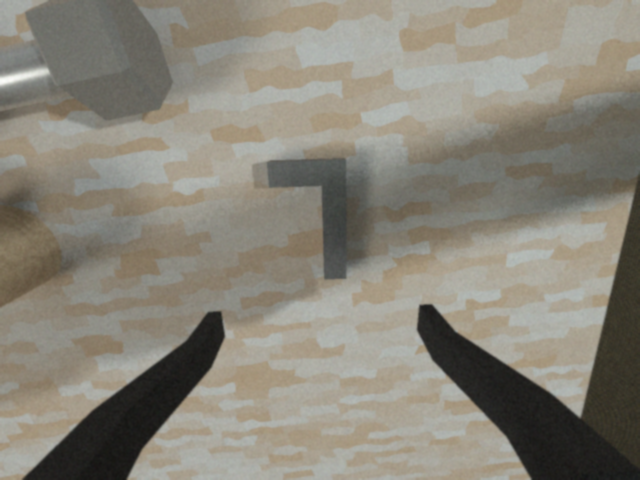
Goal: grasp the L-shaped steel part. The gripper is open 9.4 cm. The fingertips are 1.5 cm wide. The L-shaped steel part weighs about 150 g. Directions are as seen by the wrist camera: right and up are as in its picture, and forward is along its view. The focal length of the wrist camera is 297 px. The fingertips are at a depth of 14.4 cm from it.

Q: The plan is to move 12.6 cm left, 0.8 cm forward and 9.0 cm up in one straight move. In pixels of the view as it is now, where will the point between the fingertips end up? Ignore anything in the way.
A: [72, 141]

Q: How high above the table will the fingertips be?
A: 2.5 cm

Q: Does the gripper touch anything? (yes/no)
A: no

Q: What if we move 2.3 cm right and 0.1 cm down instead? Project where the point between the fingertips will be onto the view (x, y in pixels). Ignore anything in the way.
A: [368, 323]

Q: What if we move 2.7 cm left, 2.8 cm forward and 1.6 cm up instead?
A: [273, 279]

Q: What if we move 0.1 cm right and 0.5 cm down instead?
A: [323, 332]
